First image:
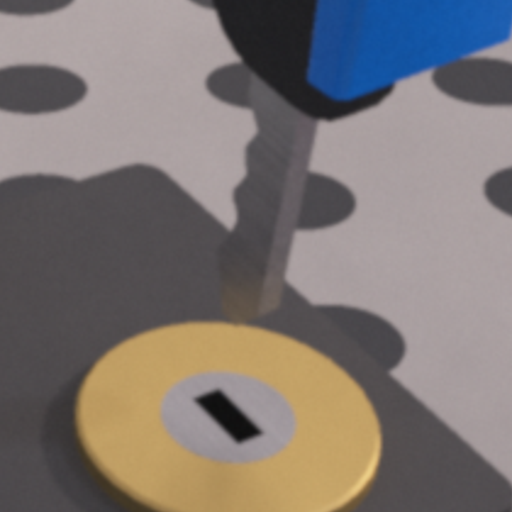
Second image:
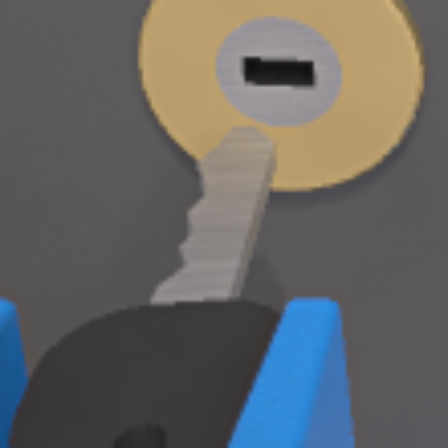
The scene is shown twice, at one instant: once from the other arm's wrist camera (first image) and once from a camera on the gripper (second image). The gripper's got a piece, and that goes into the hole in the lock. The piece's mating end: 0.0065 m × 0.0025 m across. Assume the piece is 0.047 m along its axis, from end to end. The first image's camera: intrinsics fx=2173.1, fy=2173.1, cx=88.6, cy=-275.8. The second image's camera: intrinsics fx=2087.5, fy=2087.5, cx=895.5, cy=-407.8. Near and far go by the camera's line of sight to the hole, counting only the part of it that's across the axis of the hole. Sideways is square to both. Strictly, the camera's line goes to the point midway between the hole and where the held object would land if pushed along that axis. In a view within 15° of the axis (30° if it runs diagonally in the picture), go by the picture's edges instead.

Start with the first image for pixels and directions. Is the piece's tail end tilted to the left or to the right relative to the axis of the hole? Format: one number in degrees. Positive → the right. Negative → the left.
4

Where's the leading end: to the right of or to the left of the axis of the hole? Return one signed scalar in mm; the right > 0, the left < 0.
0.0

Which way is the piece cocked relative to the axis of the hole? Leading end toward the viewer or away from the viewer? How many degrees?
Away, 5°
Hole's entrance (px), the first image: (228,416)
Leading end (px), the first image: (239,315)
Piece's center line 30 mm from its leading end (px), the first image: (294,45)
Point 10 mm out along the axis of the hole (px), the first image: (238,327)
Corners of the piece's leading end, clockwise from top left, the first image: (221,313), (243,303), (256,317), (235,326)
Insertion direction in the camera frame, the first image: [-0.07, 0.92, 0.37]
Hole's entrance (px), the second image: (279,72)
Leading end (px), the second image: (245,137)
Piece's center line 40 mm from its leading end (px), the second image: (150,438)
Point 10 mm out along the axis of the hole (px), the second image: (249,129)
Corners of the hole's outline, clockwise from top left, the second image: (242,56), (314,60), (315,87), (243,83)
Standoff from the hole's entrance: 11.3 mm
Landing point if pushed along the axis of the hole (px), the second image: (279,72)
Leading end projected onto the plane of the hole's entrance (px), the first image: (227,416)
